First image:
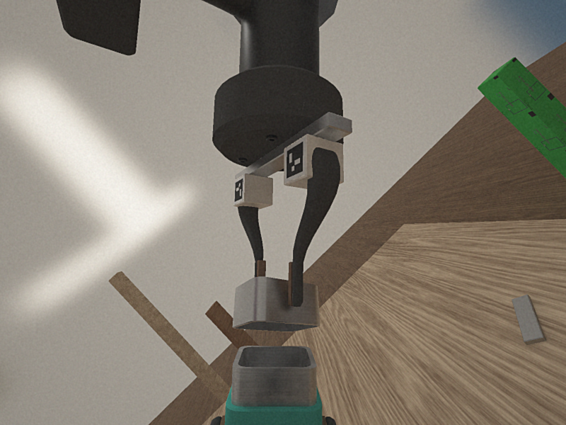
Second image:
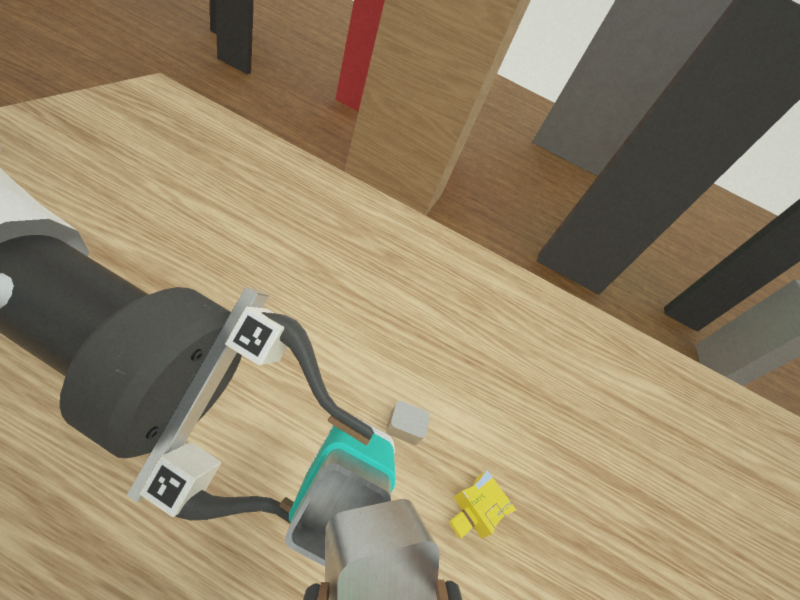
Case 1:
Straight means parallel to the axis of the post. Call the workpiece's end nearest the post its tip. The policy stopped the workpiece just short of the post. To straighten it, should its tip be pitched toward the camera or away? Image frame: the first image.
Its tip should be pitched away from the camera.
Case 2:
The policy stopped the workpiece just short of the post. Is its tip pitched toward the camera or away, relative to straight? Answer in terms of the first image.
Its tip is pitched toward the camera.
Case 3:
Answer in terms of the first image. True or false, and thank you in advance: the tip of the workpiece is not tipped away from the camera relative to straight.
True
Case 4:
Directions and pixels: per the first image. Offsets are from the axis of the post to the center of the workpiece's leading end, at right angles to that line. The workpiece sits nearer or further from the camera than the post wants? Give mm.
Further, 12.8 mm.
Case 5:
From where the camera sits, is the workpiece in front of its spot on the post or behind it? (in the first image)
behind
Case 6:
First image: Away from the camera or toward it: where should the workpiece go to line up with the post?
Toward it
